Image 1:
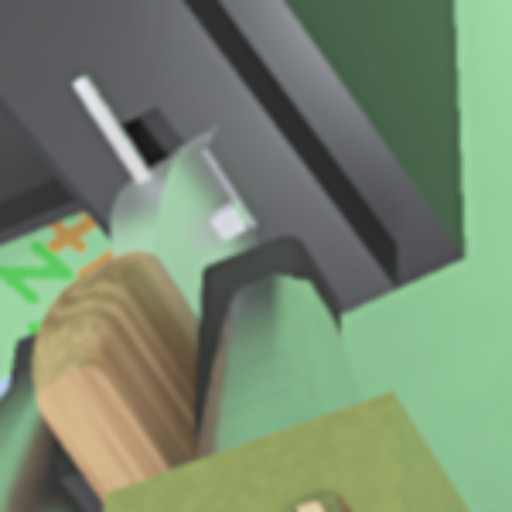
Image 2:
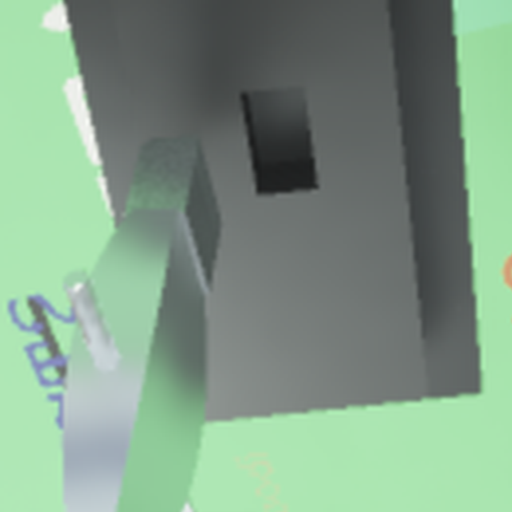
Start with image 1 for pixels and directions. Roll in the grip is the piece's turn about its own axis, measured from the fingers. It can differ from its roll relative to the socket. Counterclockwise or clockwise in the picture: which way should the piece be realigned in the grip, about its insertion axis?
clockwise
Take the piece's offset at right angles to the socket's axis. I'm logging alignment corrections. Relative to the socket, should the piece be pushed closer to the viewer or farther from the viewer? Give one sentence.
It should be pushed farther from the viewer.
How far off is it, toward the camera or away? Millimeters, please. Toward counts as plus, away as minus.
+3.5 mm
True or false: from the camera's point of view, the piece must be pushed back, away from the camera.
True
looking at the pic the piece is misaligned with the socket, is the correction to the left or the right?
to the left
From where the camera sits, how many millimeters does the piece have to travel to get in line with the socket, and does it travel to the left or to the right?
6.0 mm, to the left
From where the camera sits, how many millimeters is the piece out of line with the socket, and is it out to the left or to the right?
6.0 mm, to the right
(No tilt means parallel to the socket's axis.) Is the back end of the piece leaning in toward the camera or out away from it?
toward
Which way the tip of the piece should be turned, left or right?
It should be turned to the left.
